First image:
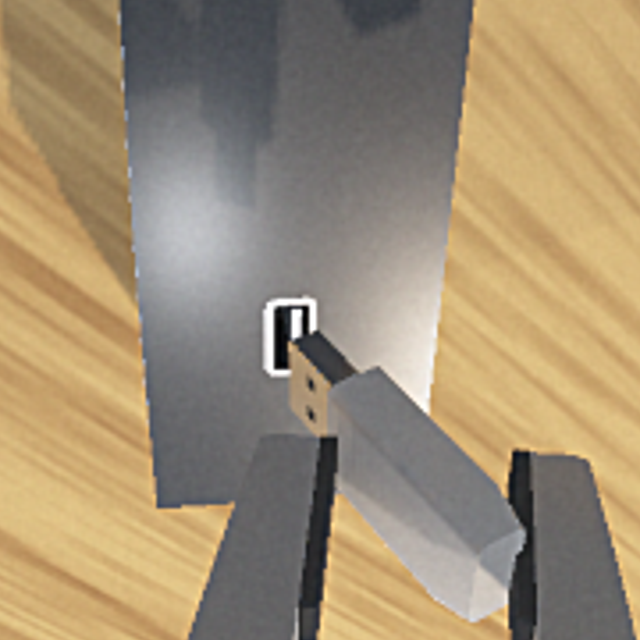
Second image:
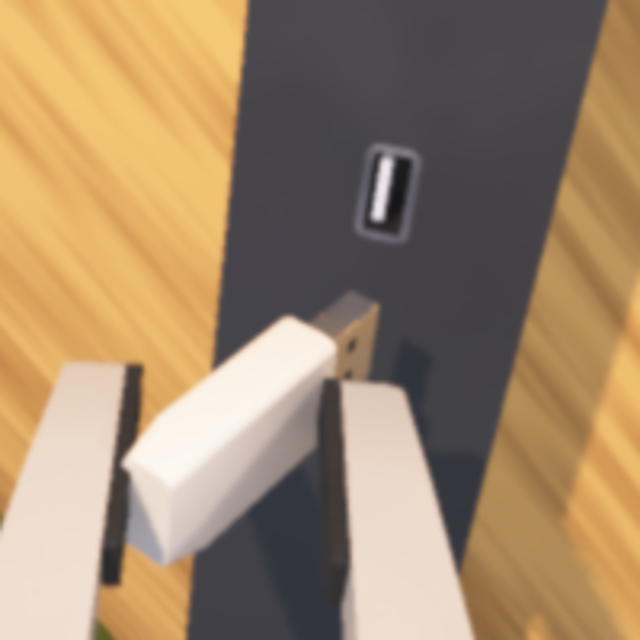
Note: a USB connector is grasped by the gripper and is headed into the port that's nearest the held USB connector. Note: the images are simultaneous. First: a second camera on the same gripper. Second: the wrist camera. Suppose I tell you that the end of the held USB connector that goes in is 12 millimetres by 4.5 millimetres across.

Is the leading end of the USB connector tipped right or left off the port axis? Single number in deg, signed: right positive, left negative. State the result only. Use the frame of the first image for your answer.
-24

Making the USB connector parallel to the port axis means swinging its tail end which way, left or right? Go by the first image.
left

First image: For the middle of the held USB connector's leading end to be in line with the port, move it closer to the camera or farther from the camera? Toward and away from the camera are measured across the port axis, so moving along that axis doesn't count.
farther

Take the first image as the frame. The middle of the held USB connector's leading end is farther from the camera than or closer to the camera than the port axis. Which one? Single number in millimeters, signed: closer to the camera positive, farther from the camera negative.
10.5

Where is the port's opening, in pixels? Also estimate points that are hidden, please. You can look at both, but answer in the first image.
(290, 337)

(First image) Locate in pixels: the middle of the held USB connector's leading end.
(302, 368)

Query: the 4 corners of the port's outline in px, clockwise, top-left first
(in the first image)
(273, 305), (309, 303), (307, 367), (273, 370)

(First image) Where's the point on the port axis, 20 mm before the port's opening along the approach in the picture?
(308, 434)

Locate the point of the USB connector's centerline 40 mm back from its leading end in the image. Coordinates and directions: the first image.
(486, 566)

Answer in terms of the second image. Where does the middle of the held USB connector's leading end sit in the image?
(359, 332)

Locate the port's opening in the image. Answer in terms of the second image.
(387, 194)

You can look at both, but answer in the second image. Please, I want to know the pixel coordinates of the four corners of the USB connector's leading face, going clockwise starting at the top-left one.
(350, 288), (380, 303), (369, 375), (340, 360)

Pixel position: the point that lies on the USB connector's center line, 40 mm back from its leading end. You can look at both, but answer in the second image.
(157, 503)

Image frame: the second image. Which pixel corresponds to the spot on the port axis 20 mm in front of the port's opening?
(363, 274)

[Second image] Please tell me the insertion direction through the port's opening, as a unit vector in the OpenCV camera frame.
[0.27, -0.51, 0.82]

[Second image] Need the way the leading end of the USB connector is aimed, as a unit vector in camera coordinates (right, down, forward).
[0.64, -0.41, 0.65]

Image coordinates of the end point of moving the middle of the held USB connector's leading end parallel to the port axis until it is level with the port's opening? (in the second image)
(381, 258)

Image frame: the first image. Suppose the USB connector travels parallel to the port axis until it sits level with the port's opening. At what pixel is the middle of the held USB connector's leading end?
(287, 282)

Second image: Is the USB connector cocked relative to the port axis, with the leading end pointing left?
no

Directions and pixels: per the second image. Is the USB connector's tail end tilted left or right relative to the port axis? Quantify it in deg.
left, 24°
